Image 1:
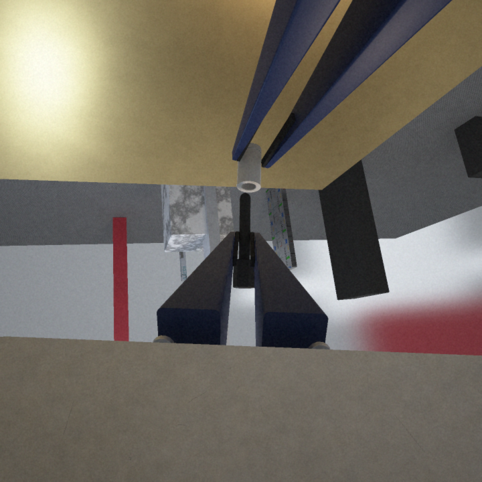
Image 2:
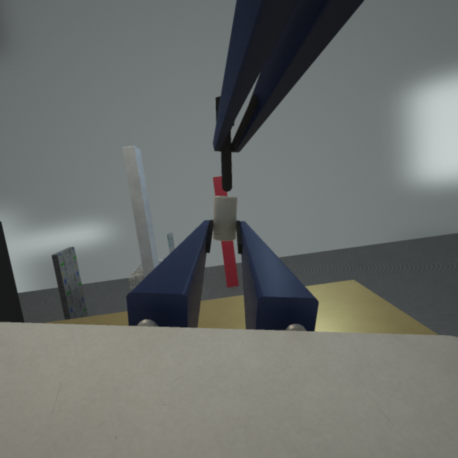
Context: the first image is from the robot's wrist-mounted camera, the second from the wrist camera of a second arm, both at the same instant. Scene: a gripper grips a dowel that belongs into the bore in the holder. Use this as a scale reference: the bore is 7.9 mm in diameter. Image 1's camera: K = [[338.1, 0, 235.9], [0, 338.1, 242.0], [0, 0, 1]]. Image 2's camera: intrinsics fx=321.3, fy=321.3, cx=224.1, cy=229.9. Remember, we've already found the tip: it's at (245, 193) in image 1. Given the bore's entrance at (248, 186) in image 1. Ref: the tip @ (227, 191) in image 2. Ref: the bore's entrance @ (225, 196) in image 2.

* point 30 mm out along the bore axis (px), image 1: (247, 239)
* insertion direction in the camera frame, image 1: [0.04, -0.95, 0.32]
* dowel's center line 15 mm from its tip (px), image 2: (226, 164)
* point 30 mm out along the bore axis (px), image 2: (227, 141)
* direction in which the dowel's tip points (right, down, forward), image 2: [0.03, 1.00, 0.06]
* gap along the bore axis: 0.0027 m
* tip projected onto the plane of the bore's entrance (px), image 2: (227, 196)
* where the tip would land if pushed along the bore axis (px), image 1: (245, 188)
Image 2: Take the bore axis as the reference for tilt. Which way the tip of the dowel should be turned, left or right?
It should be turned to the left.
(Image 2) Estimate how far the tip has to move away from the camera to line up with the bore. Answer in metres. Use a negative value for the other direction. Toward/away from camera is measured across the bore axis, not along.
-0.0027
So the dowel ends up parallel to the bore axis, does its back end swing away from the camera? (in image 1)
no
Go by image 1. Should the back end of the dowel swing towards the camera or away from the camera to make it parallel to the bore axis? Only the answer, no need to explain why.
towards
